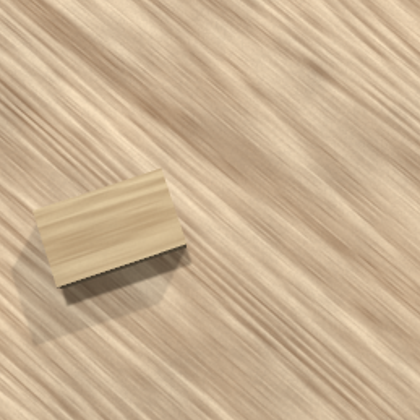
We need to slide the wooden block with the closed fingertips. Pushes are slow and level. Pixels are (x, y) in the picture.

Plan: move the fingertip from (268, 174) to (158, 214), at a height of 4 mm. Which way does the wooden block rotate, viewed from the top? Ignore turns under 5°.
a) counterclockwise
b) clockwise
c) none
c
